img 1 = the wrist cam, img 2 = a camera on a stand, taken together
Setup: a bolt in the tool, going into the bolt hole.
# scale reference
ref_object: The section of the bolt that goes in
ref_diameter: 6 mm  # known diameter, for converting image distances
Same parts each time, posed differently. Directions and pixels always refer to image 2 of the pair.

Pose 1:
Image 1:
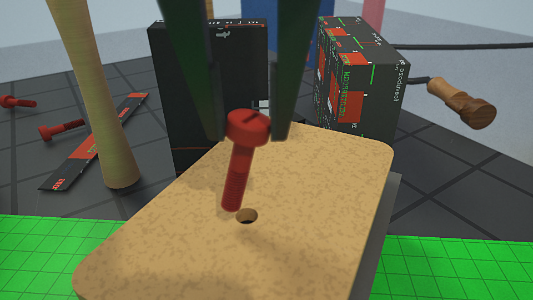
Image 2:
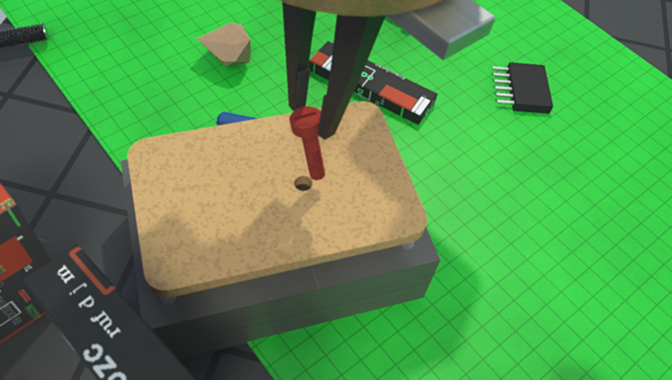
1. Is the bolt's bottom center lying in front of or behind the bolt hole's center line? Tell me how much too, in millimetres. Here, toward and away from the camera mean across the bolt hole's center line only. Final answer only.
In front, 0.7 mm
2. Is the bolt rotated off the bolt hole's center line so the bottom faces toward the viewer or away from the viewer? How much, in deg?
Toward, 8°
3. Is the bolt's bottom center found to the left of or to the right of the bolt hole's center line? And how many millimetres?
Right, 5.2 mm
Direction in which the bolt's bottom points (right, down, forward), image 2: [0.12, 0.67, 0.73]
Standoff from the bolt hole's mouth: 7.1 mm

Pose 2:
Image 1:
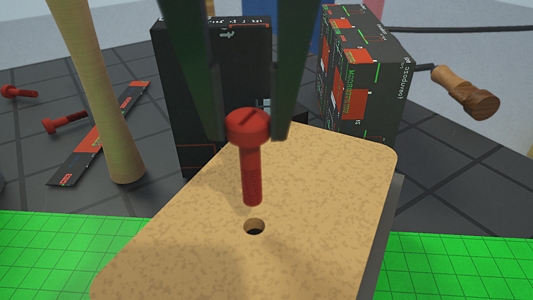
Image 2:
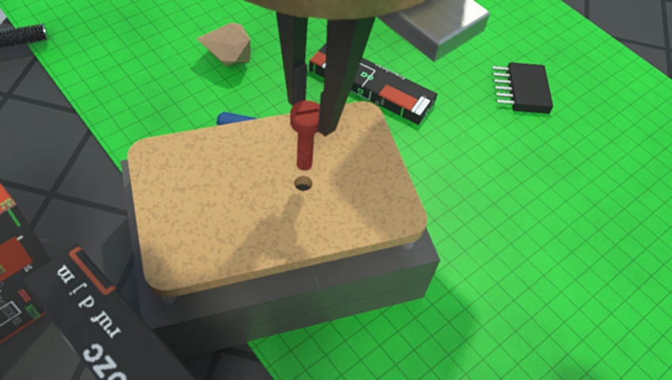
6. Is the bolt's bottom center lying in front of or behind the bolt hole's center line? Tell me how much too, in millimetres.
0.0 mm
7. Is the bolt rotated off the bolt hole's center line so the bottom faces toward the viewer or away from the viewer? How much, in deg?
0°
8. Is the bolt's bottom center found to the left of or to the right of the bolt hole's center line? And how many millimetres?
0.0 mm
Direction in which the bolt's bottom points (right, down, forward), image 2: [-0.08, 0.56, 0.82]
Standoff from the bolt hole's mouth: 12.0 mm

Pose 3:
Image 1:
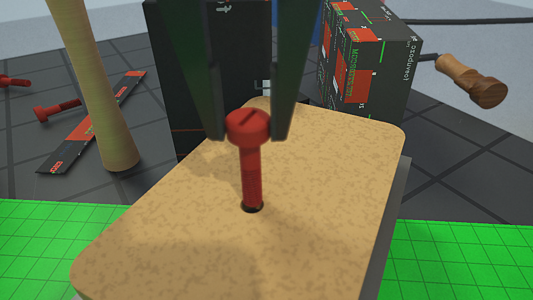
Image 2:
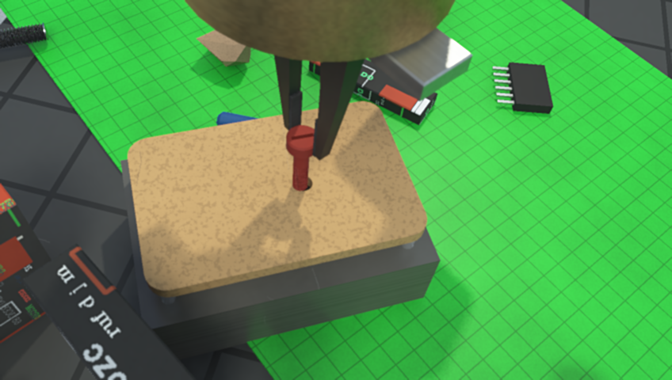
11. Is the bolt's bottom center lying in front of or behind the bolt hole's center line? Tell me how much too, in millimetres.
In front, 1.0 mm
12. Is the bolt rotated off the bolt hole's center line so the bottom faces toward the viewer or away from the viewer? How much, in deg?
0°
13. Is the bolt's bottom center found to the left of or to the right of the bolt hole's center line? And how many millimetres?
Left, 1.3 mm
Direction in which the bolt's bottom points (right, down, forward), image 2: [-0.08, 0.57, 0.82]
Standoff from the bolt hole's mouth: 0.2 mm

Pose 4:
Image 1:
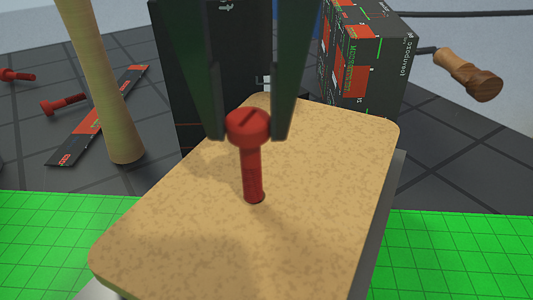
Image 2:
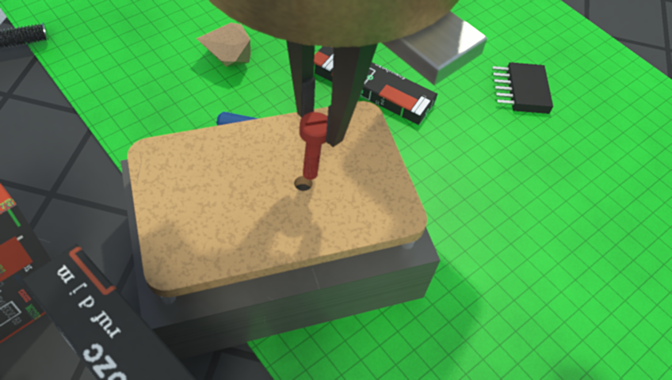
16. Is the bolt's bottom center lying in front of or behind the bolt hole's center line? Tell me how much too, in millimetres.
Behind, 2.2 mm
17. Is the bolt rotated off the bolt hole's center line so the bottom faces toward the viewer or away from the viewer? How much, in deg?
Toward, 2°
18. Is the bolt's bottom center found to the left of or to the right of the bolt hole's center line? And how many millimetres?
Right, 2.3 mm
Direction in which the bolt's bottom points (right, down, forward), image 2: [-0.11, 0.58, 0.81]
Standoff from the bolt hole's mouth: 3.3 mm
